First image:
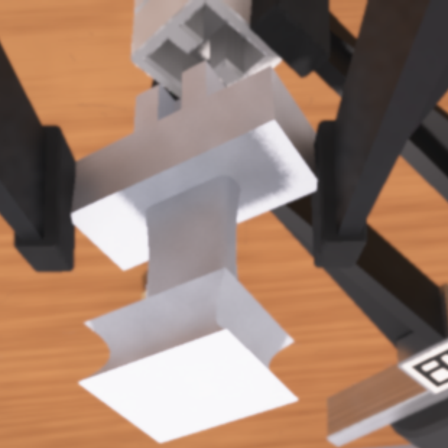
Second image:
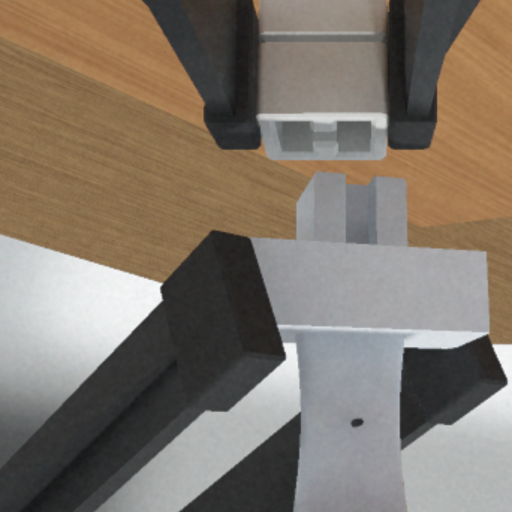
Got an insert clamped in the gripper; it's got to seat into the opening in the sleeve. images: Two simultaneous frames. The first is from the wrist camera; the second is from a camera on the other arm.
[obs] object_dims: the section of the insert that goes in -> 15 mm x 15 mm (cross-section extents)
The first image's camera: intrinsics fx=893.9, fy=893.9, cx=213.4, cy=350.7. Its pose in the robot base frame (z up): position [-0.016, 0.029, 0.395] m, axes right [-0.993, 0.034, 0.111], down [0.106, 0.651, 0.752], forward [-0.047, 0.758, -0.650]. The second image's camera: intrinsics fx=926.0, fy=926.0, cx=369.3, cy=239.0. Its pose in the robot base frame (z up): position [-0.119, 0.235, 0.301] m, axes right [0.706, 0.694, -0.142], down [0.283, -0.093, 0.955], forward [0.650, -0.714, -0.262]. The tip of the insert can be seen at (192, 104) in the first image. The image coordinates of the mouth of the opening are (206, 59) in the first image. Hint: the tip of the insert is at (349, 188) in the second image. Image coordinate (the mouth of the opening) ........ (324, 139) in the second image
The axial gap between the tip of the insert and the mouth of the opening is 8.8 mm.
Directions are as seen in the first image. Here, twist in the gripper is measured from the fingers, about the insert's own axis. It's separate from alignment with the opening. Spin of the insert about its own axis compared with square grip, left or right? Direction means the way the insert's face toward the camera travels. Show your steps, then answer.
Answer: Across its tip, its midline runs from (160, 120) to (226, 88)
Square in the fingers, that would run from (154, 105) to (231, 103)
So it's rolled about 30° left
Final answer: Left

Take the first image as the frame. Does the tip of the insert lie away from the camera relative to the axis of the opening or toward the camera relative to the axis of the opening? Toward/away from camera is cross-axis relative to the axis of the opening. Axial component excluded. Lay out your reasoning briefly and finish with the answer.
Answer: The first image: tip at (192, 104), opening at (206, 59)
The second image: tip at (349, 188), opening at (324, 139)
Let g be the gap along the axis, d the offset away from the first image's camera, and s the offset to the right in the first image
s ≈ -2.5 mm
In the first image it looks 8.1 mm out along the axis: 0.6 g + 0.8 d + 0.01 s = 8.1
In the second image it looks 8.0 mm out along the axis: 0.93 g - 0.25 d - 0.25 s = 8.0
Solving: g = 8.9 mm, d = 3.5 mm
Final answer: Away

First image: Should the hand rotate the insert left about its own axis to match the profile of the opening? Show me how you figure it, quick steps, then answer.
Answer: Across its tip, its midline runs from (160, 120) to (226, 88)
Matched to the opening, that would run from (167, 126) to (219, 82)
So it's rolled about 15° right
Final answer: Yes

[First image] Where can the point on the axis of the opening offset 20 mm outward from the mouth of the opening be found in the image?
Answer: (206, 131)

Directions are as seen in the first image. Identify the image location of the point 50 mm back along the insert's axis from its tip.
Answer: (190, 322)

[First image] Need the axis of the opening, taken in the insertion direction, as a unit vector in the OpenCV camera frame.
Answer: [0.00, -0.82, 0.57]

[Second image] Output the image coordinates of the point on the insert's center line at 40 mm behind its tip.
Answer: (350, 435)

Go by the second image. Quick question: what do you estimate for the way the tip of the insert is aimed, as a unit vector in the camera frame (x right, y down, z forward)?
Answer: [-0.01, -0.96, 0.26]

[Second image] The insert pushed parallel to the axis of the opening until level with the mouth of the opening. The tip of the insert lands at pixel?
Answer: (349, 138)

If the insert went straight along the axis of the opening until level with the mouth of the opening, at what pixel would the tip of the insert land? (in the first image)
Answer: (193, 74)

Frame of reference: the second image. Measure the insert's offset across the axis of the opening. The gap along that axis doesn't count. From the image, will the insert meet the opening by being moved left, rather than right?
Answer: Yes

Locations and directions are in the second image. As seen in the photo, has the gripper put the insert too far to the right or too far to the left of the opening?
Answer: It has put it too far to the right.
